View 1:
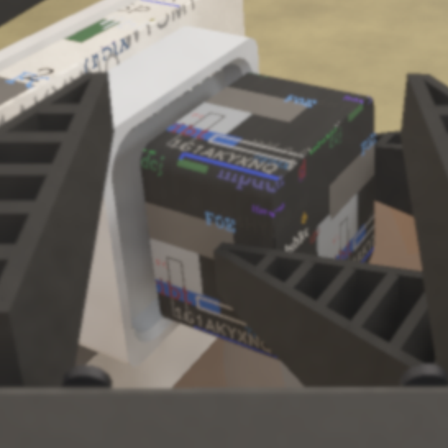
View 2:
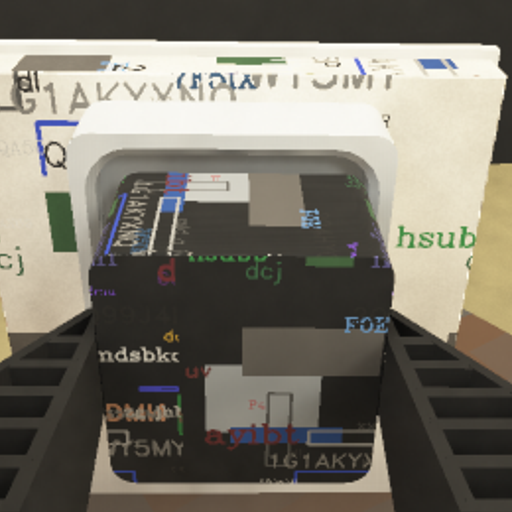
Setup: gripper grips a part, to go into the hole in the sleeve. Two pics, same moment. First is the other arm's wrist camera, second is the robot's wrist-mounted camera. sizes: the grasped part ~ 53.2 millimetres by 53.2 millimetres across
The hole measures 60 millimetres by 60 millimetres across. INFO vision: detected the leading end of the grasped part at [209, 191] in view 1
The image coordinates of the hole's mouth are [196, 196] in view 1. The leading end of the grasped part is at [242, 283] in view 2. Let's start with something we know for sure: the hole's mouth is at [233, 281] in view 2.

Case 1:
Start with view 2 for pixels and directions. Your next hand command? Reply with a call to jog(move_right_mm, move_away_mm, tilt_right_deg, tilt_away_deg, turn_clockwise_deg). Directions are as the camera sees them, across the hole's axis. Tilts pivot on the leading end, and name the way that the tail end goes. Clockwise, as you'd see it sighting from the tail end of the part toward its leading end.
jog(-2.1, 1.2, 0, 1, 0)
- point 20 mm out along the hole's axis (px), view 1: [258, 214]
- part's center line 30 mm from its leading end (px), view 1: [305, 218]
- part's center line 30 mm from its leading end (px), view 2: [241, 358]
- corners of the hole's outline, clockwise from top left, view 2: [90, 157], [374, 159], [350, 383], [115, 384]
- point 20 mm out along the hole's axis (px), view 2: [232, 329]
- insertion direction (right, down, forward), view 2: [-0.03, -0.56, 0.83]
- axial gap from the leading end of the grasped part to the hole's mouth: 3.0 mm
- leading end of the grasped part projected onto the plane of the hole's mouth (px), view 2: [242, 277]
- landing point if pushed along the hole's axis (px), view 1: [200, 188]
